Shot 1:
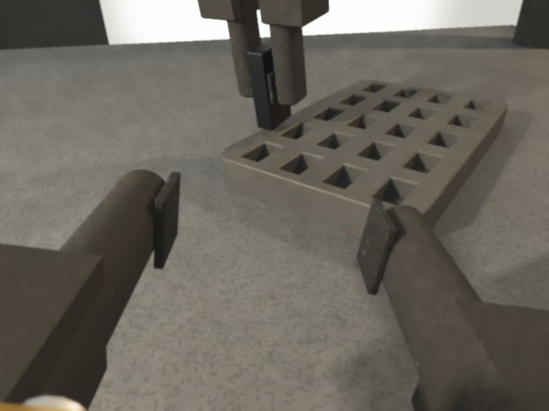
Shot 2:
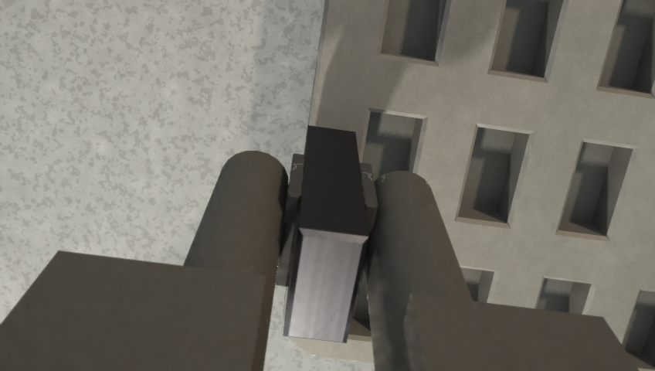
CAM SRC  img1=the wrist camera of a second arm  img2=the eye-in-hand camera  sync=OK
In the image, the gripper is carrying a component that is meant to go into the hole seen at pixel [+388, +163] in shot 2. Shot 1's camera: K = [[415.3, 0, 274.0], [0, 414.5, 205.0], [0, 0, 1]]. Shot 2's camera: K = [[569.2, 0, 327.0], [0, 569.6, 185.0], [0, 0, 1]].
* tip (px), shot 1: [275, 122]
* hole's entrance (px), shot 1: [297, 130]
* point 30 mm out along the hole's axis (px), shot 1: [298, 76]
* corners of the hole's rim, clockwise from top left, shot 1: [278, 134], [299, 122], [316, 126], [295, 138]
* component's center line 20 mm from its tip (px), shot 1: [270, 88]
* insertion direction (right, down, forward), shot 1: [0.02, 0.85, 0.53]
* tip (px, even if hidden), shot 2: [325, 169]
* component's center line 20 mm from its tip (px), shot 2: [324, 215]
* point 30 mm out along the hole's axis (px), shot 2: [411, 209]
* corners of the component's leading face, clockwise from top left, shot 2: [311, 127], [351, 133], [337, 208], [300, 203]
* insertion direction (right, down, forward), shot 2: [-0.02, -0.29, 0.96]
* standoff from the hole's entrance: 3 mm
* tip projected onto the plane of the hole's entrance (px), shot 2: [324, 166]
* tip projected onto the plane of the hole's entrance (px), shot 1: [275, 127]
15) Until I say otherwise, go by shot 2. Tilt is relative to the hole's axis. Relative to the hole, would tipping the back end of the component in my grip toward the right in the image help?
Yes
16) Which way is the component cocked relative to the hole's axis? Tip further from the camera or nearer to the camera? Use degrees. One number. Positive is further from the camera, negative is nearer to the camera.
-8
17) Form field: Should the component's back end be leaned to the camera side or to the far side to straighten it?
The back end should be leaned 8° to the camera side.
